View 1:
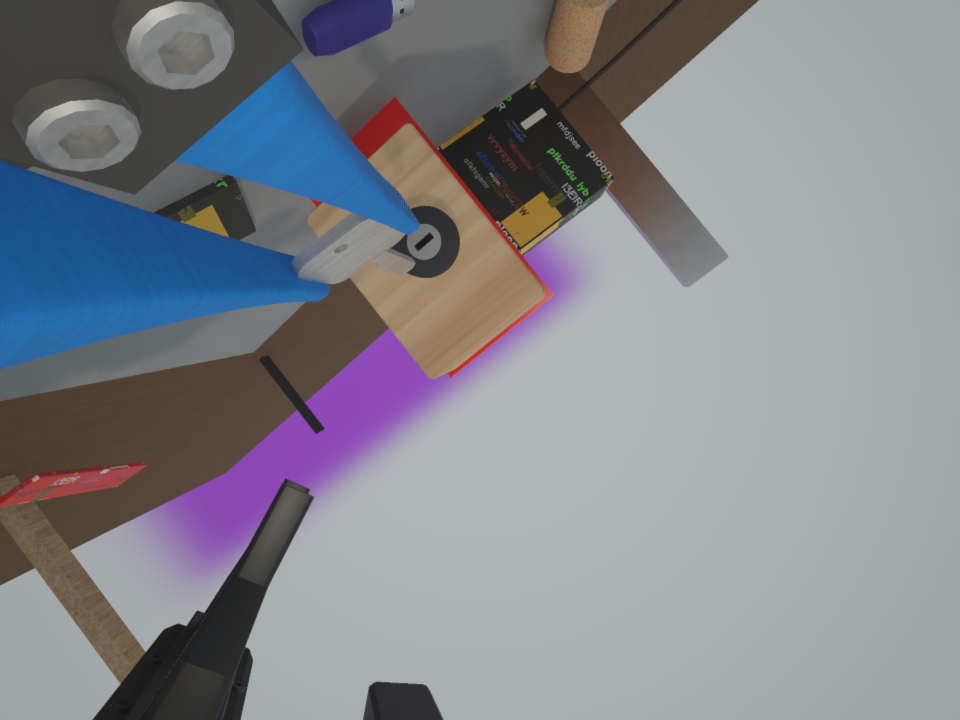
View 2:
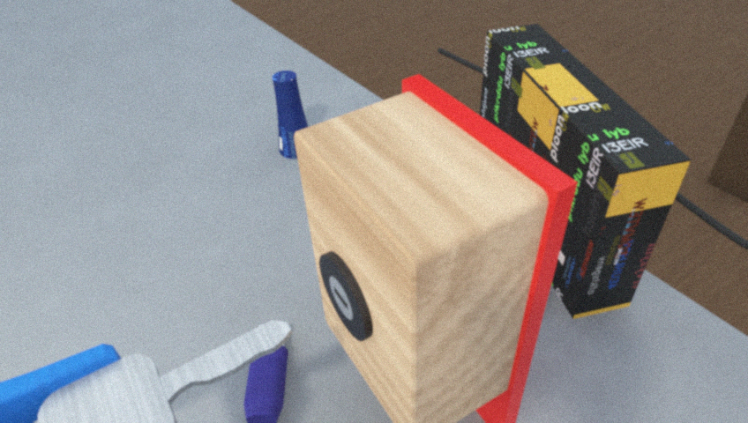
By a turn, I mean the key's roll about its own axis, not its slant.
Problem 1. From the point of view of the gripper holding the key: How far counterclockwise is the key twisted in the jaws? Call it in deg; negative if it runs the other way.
0

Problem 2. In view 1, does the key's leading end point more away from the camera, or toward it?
away
